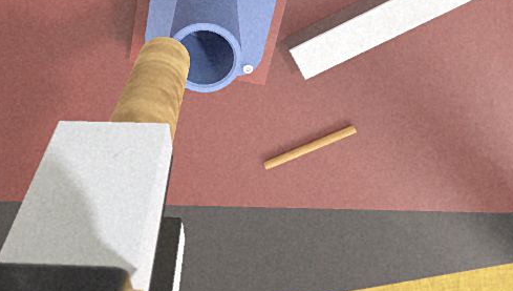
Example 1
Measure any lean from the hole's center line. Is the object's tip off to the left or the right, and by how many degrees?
The right, 3°
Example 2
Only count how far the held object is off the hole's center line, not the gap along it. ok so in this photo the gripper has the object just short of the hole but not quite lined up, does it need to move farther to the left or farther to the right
farther to the right
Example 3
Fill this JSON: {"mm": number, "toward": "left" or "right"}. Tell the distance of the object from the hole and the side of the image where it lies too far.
{"mm": 12.6, "toward": "left"}
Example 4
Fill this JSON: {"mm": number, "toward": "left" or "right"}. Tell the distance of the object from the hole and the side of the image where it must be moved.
{"mm": 12.6, "toward": "right"}
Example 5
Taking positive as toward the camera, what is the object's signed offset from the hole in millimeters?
-2.1 mm
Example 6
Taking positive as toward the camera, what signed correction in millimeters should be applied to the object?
+2.1 mm
